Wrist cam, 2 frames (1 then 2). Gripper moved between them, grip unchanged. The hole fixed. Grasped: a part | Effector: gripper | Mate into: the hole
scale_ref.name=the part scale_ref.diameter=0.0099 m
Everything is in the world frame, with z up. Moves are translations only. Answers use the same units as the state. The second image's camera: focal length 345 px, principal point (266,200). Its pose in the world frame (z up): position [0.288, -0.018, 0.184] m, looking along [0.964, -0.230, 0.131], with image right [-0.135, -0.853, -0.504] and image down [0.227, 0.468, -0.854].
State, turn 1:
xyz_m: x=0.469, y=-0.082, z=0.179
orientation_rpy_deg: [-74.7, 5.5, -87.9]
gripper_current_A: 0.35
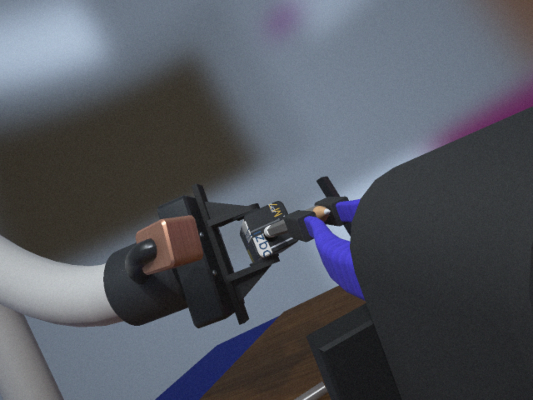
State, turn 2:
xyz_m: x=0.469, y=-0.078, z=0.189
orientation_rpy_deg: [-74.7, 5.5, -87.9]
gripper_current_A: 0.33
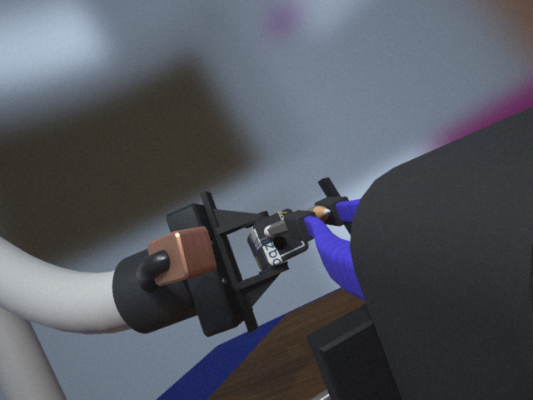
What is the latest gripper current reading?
0.33 A
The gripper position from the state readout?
x=0.469, y=-0.078, z=0.189
